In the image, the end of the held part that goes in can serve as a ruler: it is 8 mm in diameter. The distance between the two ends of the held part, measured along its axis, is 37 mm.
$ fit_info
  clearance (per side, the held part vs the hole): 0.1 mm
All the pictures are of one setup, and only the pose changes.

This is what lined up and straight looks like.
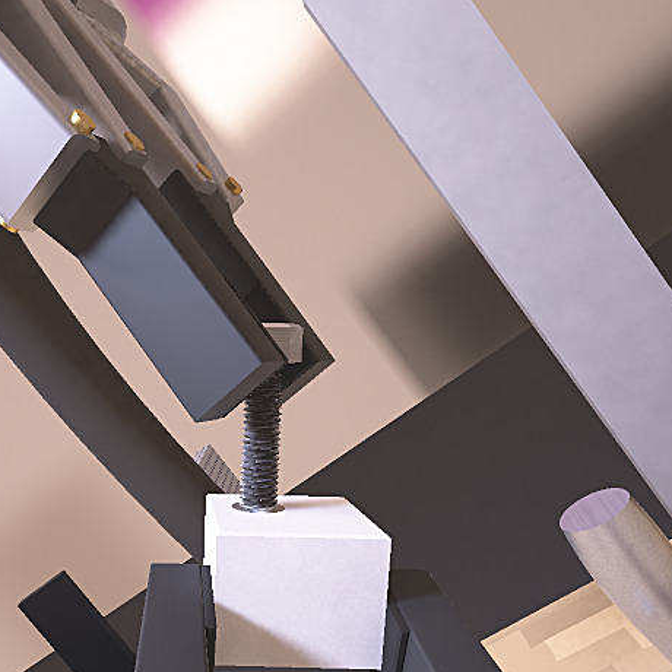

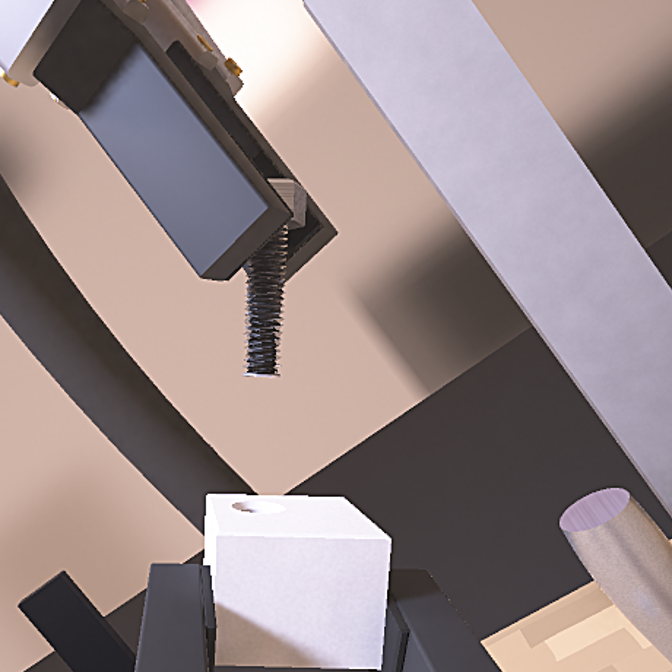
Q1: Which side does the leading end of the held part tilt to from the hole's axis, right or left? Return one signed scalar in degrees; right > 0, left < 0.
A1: 0

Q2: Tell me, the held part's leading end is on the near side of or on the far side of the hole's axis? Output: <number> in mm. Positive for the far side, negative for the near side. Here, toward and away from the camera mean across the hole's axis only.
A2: 2
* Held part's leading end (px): (261, 376)
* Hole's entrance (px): (258, 507)
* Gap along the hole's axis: 26 mm

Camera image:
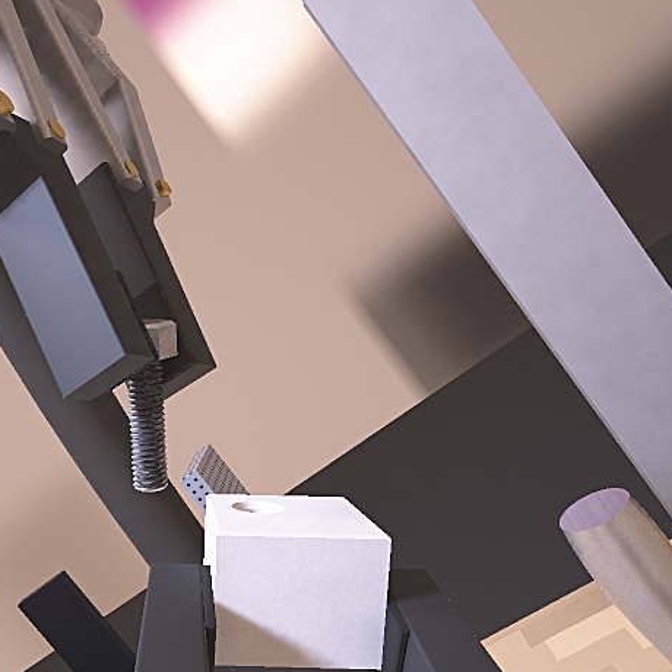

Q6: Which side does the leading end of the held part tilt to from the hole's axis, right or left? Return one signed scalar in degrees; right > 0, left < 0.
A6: 4

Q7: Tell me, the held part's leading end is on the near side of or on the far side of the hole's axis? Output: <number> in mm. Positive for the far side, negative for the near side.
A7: 14
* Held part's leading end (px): (151, 486)
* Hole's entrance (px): (258, 507)
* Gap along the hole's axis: 1 mm

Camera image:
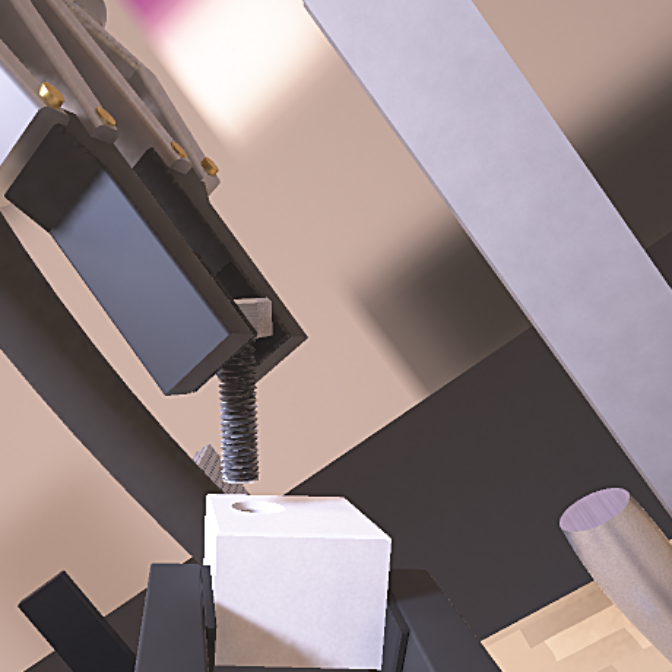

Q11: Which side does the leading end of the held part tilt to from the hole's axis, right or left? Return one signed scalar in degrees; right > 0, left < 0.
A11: 4

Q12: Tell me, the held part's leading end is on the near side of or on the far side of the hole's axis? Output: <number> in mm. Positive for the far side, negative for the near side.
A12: 3
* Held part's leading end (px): (240, 479)
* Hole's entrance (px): (258, 507)
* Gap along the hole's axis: 5 mm

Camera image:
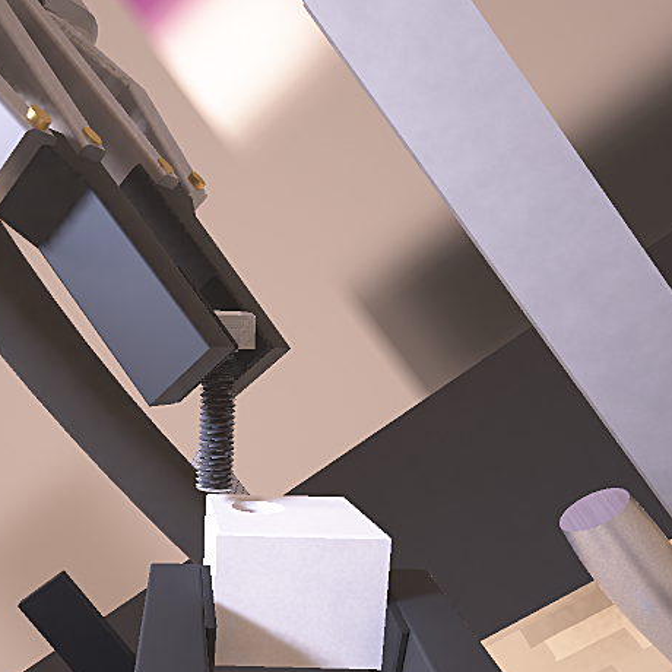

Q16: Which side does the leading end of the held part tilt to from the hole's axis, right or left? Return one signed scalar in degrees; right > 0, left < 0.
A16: 0

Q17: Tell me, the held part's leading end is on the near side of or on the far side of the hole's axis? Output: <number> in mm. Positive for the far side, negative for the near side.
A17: 5
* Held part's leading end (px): (214, 488)
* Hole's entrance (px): (258, 507)
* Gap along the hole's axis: 2 mm

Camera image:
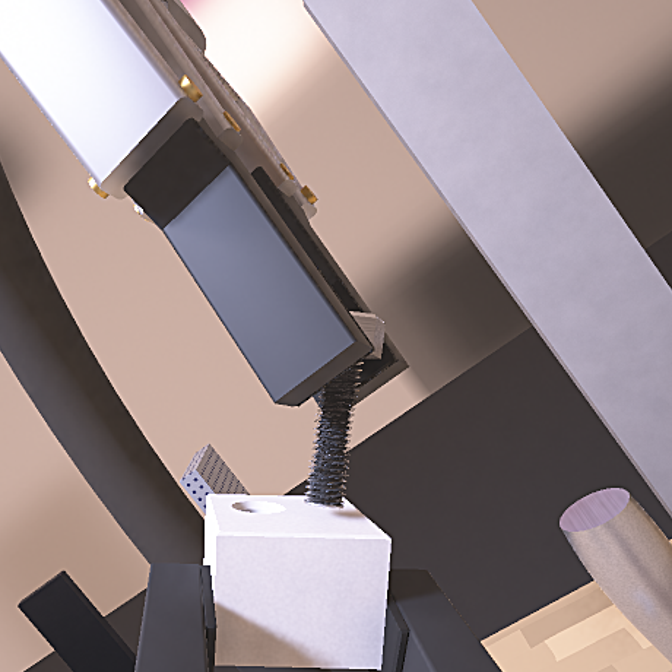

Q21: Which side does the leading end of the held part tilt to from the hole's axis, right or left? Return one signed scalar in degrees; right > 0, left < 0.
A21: -4

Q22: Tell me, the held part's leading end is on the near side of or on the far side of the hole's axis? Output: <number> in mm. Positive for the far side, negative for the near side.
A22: -5
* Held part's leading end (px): (323, 505)
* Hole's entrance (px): (258, 507)
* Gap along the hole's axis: 2 mm
